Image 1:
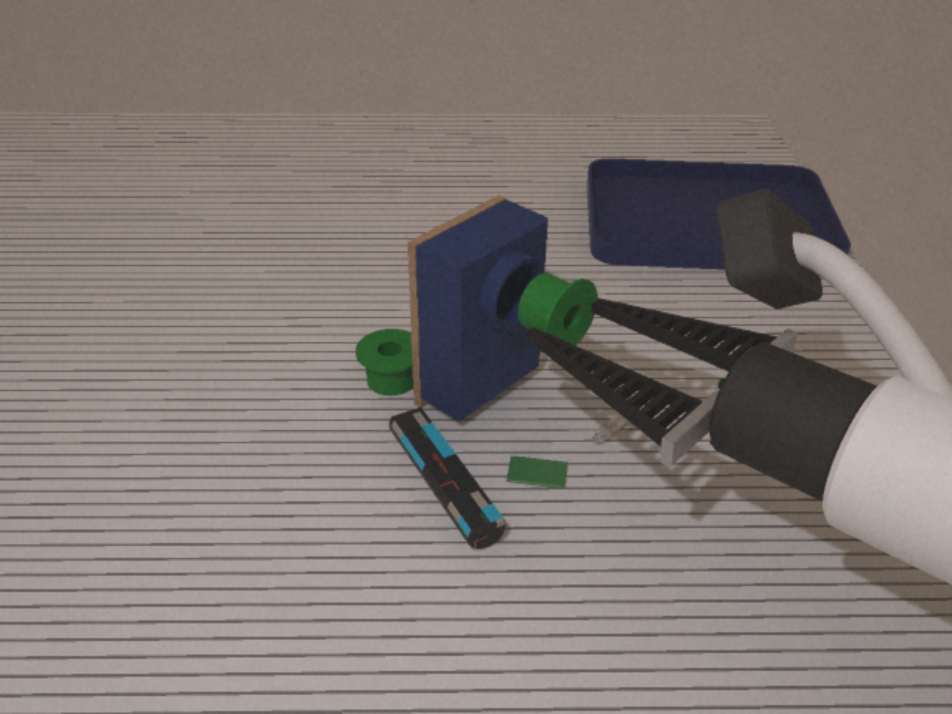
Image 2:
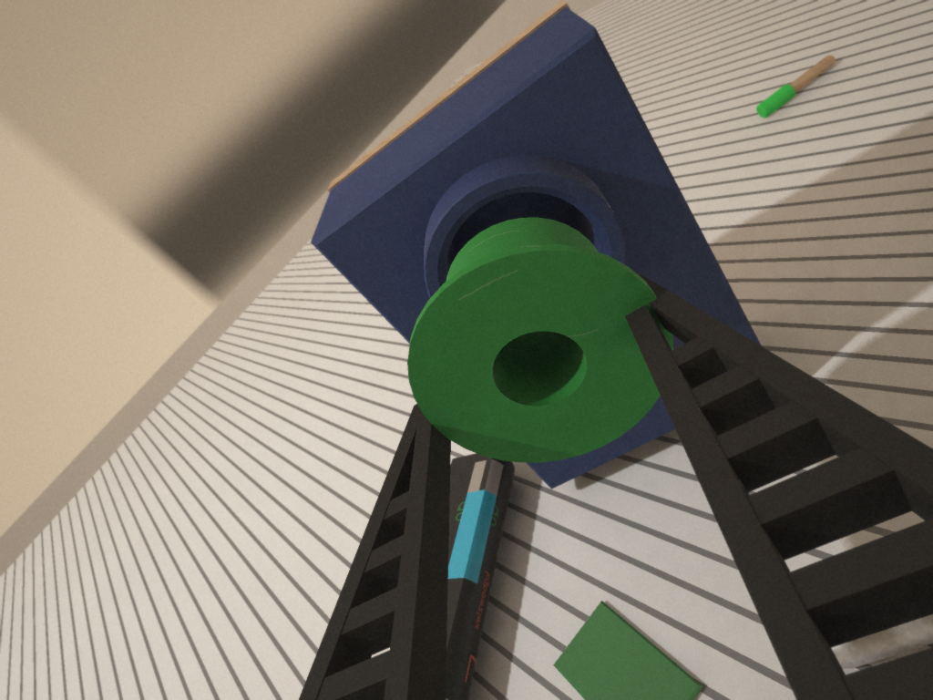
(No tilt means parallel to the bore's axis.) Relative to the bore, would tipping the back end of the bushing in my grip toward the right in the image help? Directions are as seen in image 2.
Yes
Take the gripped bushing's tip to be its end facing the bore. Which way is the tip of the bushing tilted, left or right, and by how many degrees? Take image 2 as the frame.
Right, 2 degrees
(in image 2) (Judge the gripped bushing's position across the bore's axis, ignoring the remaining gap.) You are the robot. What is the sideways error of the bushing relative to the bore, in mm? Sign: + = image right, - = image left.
-1 mm
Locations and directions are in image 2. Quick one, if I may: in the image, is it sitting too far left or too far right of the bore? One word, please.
left
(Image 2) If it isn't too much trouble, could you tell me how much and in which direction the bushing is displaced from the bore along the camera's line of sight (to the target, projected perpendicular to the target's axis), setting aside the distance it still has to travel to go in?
2 mm toward the camera
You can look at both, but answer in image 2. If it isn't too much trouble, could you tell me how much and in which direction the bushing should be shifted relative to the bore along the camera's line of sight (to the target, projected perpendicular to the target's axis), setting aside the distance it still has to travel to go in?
2 mm away from the camera
